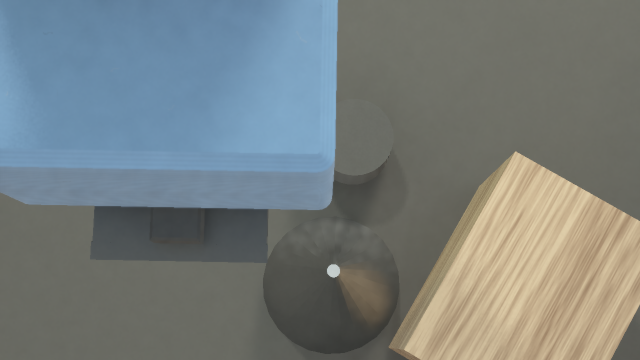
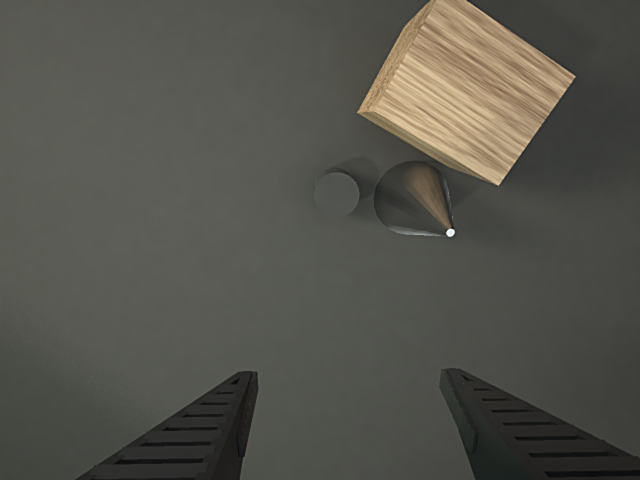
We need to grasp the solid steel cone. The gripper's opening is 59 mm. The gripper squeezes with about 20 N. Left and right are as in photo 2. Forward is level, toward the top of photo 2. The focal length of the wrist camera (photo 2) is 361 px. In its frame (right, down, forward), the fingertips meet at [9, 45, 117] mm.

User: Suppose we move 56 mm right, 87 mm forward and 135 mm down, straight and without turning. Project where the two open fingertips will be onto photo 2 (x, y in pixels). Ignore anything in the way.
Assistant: [376, 105] and [473, 104]

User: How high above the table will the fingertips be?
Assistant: 5 mm

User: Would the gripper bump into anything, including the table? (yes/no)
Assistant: yes
